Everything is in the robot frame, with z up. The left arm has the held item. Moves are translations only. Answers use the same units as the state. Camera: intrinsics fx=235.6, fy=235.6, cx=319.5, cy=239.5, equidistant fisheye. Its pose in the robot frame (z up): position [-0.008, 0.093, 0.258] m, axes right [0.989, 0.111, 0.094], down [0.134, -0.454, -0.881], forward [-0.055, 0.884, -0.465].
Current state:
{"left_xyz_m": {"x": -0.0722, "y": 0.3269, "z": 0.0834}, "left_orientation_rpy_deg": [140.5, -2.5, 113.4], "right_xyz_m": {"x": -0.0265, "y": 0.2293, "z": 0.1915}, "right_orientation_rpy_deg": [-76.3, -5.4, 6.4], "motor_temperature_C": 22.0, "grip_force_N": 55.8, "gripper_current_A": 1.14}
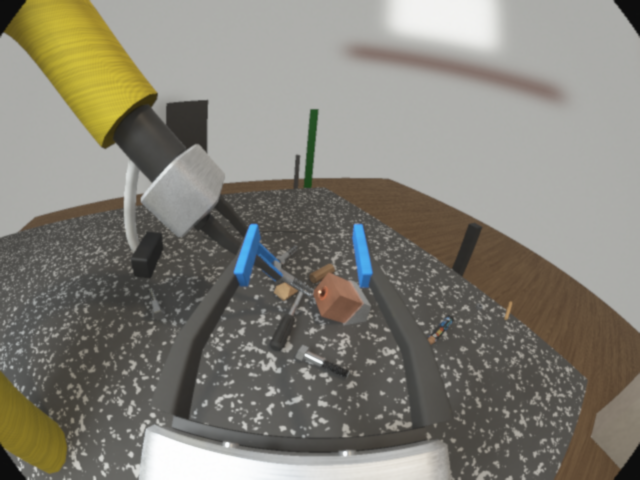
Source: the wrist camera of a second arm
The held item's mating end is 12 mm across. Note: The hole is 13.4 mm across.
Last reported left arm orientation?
[140.5, -2.5, 113.4]
